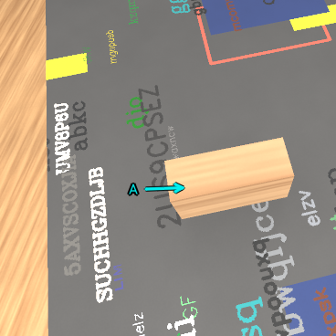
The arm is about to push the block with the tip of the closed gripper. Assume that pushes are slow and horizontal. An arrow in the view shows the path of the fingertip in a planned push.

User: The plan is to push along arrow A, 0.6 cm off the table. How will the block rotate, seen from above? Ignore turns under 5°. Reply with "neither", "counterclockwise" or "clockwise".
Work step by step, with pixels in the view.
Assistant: The push goes from (146, 189) to (182, 187).
In the view, it goes mostly right.
The center of mass is at (230, 180). Projected to the push's height, it's at (230, 186).
The push's line passes through the center of mass.
Pushing right, through the center of mass, slides it with almost no turn.
Answer: neither
